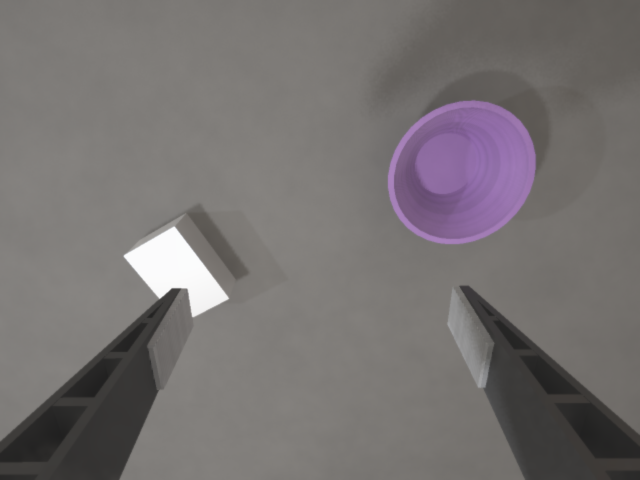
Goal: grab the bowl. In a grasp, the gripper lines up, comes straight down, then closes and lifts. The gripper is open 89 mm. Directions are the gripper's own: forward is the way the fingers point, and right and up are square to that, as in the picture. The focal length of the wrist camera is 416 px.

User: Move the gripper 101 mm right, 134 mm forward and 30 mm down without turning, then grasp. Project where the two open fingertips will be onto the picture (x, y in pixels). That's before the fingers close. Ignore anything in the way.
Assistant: (404, 234) and (537, 233)

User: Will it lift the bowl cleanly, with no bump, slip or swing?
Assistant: No
